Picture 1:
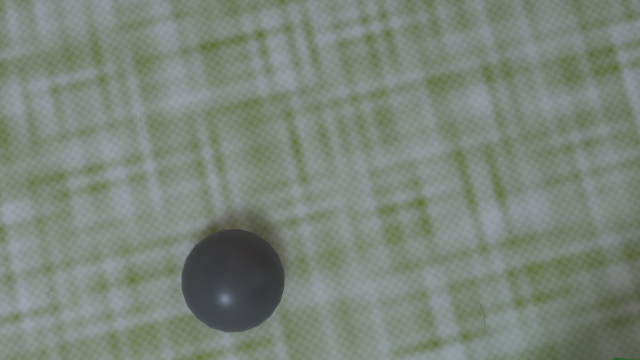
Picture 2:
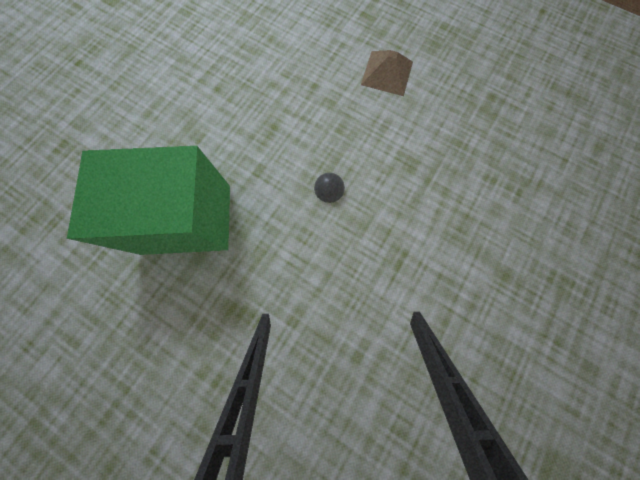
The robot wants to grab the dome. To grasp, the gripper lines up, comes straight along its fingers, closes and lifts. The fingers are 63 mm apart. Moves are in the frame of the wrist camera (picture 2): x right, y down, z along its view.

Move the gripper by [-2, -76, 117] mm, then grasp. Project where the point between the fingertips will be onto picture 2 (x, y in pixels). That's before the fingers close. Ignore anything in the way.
[327, 196]

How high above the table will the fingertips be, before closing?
8 mm

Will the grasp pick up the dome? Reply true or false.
false

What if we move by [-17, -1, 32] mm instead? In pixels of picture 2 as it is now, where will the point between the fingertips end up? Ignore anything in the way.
[307, 298]

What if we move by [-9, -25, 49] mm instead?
[320, 256]

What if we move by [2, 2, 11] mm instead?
[342, 315]

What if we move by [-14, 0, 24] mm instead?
[311, 304]

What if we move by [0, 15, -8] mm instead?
[342, 361]

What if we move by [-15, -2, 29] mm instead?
[309, 298]

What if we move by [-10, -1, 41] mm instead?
[318, 295]

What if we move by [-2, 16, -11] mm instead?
[337, 366]
